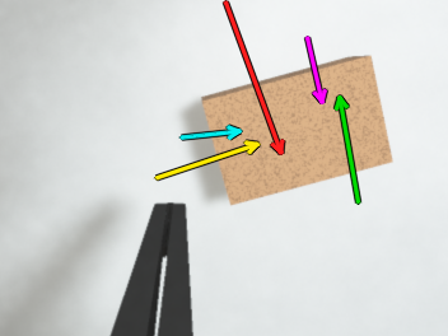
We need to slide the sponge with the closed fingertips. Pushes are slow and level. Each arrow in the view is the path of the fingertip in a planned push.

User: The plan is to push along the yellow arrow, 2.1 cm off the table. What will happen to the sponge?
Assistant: It slides along with almost no turn.
